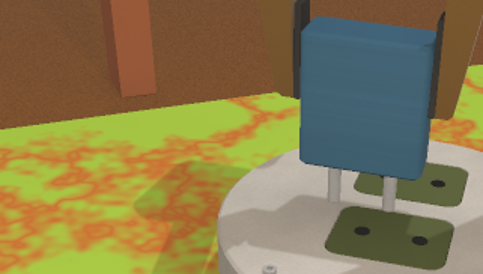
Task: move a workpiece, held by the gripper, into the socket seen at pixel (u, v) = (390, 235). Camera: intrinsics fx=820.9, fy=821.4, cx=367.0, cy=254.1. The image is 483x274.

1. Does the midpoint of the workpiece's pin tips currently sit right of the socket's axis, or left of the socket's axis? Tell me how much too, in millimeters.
left, 10.7 mm
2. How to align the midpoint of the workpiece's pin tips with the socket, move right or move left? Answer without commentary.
right
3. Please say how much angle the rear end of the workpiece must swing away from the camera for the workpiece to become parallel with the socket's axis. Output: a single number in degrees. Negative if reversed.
0
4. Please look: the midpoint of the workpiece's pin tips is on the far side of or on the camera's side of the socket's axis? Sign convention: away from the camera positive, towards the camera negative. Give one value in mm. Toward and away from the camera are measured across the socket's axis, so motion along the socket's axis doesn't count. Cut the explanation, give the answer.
17.8
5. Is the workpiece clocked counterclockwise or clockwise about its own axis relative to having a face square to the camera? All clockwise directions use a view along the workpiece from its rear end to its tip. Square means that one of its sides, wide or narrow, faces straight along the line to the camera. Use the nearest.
clockwise
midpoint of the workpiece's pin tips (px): (360, 205)
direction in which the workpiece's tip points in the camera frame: [-0.06, 0.83, 0.56]
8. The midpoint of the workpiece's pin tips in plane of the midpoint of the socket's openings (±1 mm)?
yes
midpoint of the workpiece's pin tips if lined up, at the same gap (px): (390, 235)
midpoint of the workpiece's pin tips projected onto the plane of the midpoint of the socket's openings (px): (360, 205)
